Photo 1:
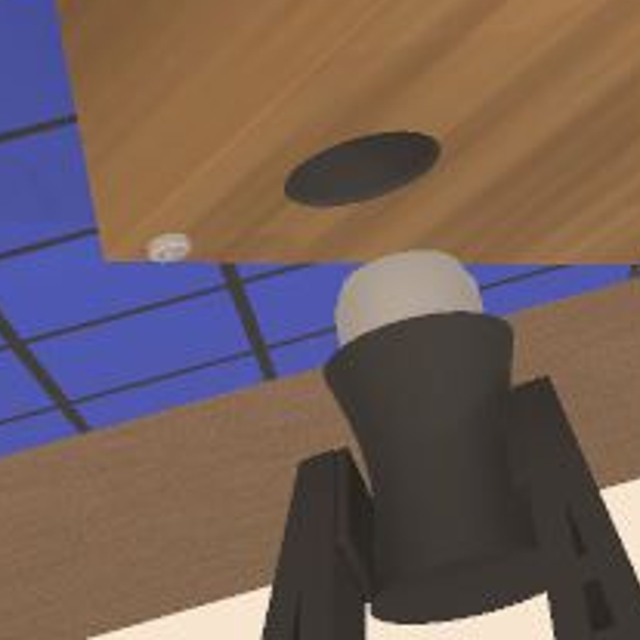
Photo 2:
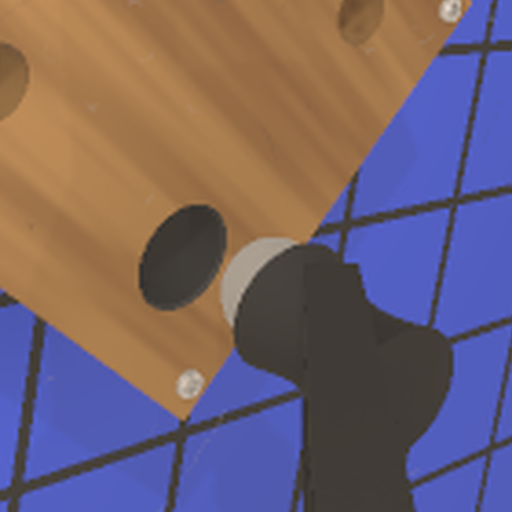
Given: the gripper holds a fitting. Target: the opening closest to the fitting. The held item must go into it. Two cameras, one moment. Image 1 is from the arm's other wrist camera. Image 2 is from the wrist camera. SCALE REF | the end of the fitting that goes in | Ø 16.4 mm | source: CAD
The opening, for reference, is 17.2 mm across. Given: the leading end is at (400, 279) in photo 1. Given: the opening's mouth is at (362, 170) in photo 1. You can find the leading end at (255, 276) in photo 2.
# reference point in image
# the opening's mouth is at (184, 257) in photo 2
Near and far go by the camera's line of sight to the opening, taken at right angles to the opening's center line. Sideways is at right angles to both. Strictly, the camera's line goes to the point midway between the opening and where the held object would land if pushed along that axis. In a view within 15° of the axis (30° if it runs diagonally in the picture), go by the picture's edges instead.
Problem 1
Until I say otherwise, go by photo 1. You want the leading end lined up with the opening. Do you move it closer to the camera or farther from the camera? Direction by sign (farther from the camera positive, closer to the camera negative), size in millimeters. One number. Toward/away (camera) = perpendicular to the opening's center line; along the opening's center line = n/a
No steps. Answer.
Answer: -5.4

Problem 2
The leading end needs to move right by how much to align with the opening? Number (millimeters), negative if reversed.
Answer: -0.7

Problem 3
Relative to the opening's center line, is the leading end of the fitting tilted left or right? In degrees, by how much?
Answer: 3 degrees right

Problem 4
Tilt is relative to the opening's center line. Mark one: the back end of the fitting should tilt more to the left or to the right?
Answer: right

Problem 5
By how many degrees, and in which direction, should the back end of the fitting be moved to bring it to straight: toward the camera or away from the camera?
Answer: 6°, away from the camera

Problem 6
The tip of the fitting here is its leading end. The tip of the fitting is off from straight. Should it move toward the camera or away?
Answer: toward
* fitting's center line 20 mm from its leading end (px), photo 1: (441, 451)
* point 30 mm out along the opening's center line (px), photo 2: (310, 342)
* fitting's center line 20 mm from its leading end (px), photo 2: (333, 343)
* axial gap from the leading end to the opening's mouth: 11.7 mm
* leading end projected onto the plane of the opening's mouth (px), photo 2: (209, 247)
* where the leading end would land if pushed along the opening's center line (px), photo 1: (373, 186)

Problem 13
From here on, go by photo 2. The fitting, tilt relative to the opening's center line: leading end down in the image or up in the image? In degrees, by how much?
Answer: 6 degrees up

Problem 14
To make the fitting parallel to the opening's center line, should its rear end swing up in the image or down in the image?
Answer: up

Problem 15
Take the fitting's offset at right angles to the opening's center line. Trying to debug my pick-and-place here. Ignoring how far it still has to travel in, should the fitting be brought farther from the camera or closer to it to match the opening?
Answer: Closer

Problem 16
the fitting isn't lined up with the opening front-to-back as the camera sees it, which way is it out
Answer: back, away from the camera
